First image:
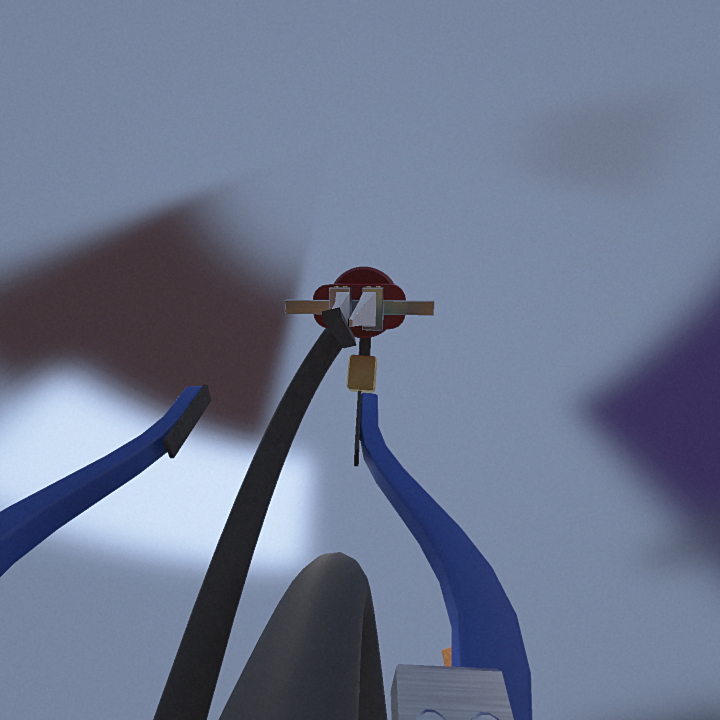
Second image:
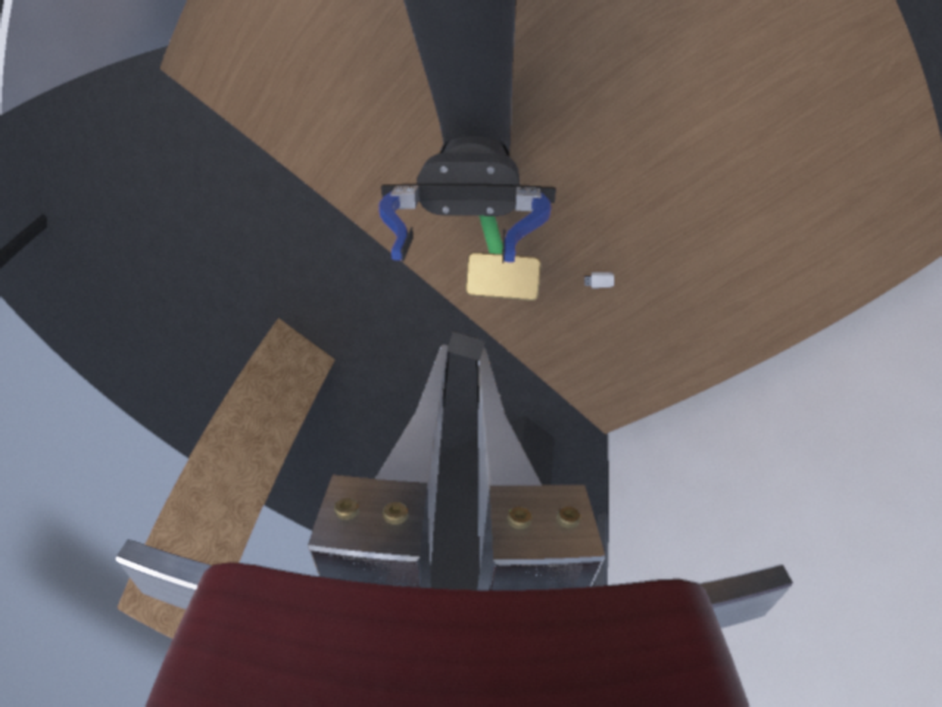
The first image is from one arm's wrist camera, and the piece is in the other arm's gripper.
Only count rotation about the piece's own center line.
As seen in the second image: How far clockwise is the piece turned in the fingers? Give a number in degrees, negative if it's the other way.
14
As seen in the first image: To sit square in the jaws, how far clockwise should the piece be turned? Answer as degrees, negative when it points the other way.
14
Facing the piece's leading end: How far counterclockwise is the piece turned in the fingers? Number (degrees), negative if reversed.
14
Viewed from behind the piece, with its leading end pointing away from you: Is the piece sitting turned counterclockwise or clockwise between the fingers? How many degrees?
14 degrees clockwise
